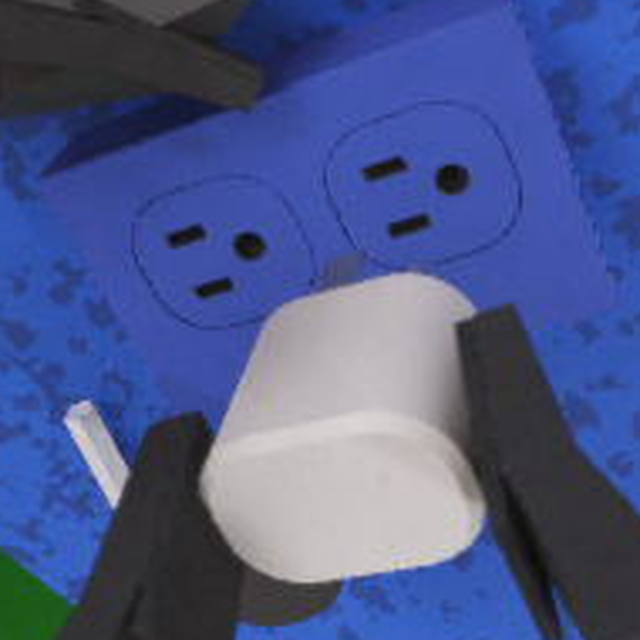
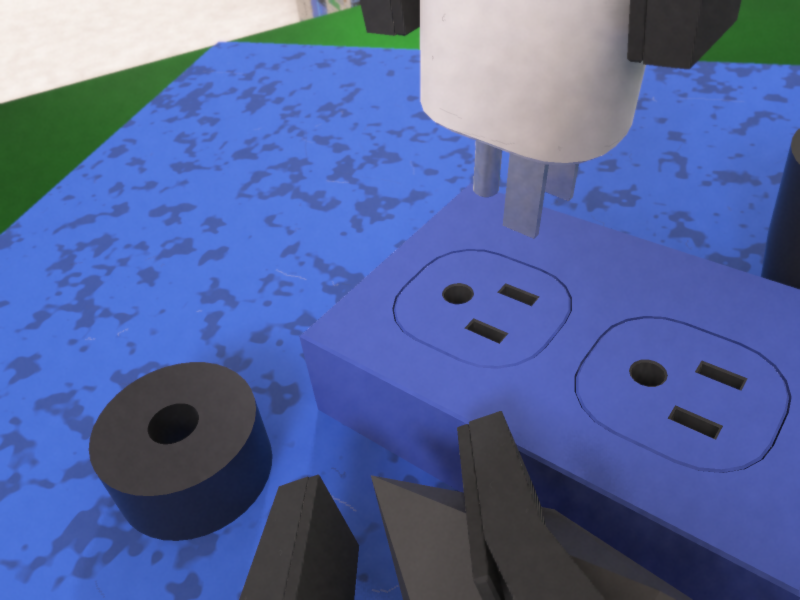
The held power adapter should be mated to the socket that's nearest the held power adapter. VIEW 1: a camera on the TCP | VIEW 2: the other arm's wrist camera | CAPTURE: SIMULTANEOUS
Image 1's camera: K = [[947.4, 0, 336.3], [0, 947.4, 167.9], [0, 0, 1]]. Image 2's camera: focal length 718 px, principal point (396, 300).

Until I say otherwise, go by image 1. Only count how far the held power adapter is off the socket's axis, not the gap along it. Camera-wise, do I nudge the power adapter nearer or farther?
nearer

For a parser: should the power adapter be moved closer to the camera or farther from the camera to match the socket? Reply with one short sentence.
It should be moved closer to the camera.

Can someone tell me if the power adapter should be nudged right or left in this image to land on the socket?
It should be nudged right.

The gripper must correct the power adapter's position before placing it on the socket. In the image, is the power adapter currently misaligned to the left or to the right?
To the left

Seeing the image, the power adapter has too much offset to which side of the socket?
The left

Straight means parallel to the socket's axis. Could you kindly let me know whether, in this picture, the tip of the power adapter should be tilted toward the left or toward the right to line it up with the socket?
The tip should be tilted toward the left.

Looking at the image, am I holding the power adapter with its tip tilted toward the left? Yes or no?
No
